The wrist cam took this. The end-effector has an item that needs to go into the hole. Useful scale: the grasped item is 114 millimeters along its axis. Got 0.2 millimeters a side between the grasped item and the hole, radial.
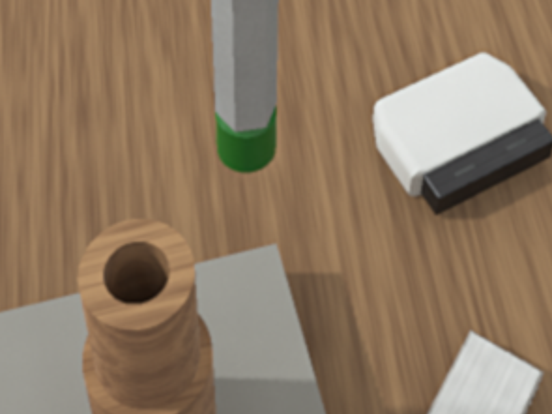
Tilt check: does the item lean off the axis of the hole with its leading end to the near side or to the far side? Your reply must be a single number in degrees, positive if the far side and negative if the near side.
-2

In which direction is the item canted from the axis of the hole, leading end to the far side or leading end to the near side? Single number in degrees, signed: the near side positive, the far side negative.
2

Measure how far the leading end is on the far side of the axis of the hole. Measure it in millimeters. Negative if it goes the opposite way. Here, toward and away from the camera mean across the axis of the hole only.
17.8

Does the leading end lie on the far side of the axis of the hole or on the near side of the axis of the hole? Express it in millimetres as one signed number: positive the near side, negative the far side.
-17.8

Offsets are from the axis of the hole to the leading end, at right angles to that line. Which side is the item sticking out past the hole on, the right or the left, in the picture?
right

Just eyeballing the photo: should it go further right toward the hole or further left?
It should go further left.
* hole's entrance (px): (136, 272)
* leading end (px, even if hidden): (246, 150)
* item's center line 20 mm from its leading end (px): (245, 72)
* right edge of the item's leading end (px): (269, 148)
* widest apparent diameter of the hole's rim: 68 px
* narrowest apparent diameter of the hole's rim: 62 px
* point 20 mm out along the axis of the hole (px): (127, 201)
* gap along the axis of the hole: 1.3 mm
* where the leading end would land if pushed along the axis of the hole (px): (246, 155)
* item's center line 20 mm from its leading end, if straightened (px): (246, 76)
